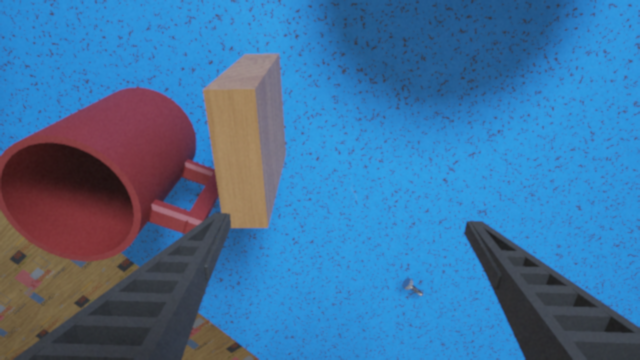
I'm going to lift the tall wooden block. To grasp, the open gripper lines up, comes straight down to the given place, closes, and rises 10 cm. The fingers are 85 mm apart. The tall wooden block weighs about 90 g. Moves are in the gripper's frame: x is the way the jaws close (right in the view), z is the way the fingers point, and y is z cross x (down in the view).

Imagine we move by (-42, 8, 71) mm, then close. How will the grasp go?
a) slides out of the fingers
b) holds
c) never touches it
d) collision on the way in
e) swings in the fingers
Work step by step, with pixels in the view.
Open fingertips: (182, 159) and (341, 164)
Their height above the table: 70 mm
Way in: clear.
The fingers overlap it by 26 mm from their tips.
Width at the pads: 23 mm
Once gripped, the pads press on it head-on.
Weight: about 90 g
Center of mass: (255, 130), 10 mm horizontally from the middle of where it's gripped
The pads can hold that.
Answer: b
